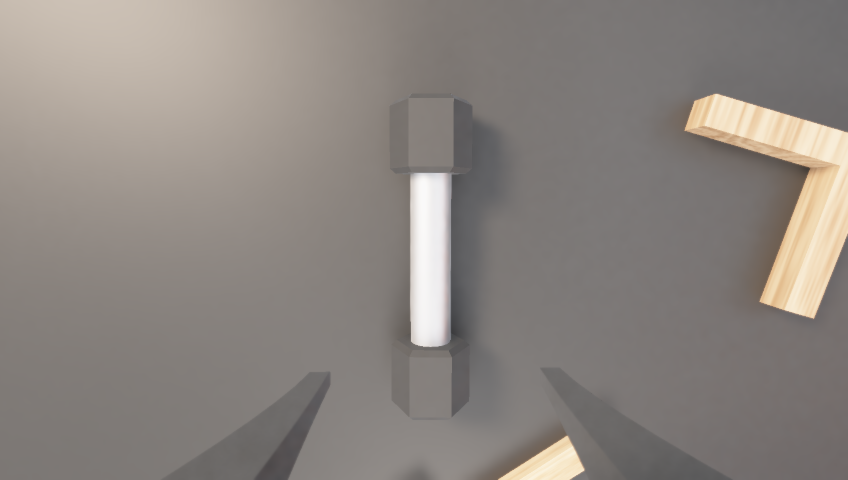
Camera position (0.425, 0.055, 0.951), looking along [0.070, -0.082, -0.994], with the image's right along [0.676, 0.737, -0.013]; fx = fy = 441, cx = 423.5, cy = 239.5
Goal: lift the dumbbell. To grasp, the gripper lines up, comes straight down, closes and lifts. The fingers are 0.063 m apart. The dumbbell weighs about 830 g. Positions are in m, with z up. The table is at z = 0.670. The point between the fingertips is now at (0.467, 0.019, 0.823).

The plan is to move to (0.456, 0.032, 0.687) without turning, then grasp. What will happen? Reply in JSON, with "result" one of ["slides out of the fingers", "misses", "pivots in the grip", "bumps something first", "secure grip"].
{"result": "secure grip"}
